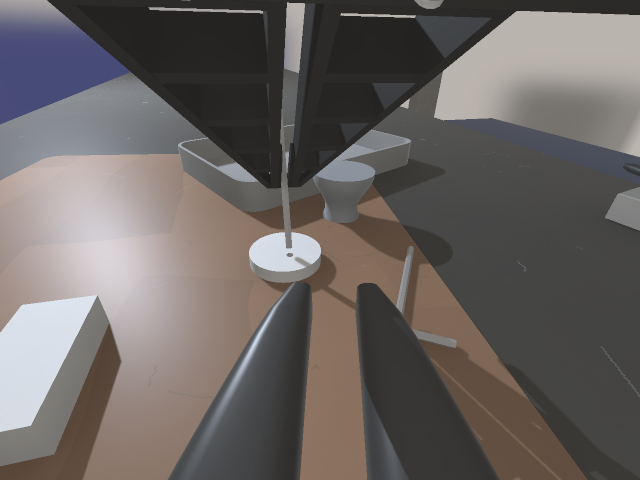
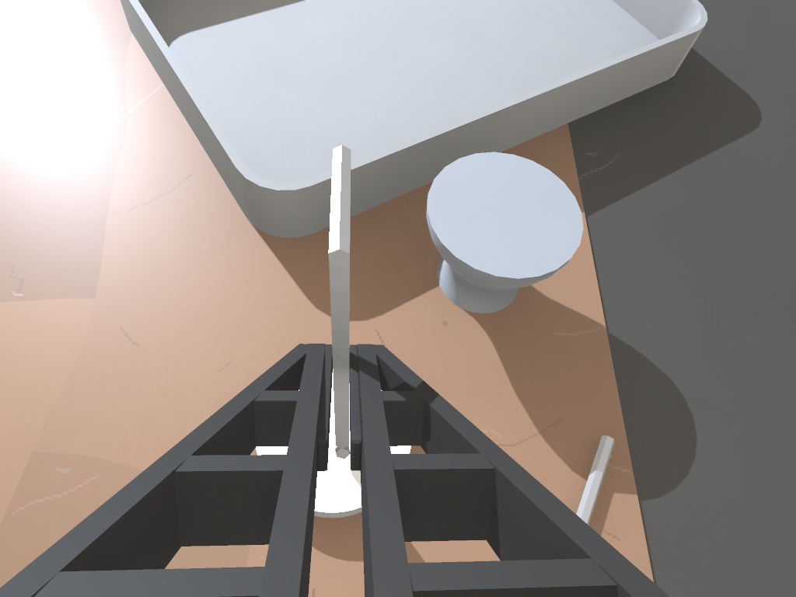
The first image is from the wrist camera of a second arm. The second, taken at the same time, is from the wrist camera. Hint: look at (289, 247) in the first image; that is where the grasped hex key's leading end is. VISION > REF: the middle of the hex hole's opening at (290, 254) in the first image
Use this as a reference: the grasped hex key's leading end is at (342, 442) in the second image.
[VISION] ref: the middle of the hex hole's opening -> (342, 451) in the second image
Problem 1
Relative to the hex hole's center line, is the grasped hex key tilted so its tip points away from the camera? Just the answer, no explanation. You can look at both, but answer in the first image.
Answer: no
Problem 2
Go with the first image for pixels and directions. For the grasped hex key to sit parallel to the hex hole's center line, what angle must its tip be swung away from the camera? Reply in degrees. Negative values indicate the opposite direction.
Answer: 9
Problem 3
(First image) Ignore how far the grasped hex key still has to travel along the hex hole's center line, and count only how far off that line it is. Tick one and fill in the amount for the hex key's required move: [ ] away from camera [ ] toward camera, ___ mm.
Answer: Toward camera, 1 mm
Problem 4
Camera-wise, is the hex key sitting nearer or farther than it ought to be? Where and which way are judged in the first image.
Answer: farther
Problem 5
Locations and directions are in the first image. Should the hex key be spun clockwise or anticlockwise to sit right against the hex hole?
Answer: anticlockwise
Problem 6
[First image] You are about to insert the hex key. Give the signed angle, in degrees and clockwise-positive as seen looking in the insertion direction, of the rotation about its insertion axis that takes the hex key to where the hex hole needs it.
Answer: -14°
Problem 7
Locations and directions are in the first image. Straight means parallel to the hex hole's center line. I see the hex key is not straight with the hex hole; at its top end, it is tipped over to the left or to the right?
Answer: It is tipped to the left.
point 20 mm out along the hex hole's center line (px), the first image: (288, 219)
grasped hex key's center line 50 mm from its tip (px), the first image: (281, 144)
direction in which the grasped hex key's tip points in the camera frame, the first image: [0.03, 0.92, 0.38]
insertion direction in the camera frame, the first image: [-0.02, 0.85, 0.52]
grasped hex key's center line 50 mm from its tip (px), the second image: (340, 306)
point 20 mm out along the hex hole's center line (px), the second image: (344, 424)
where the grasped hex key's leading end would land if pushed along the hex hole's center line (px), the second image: (342, 446)
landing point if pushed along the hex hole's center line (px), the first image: (289, 253)
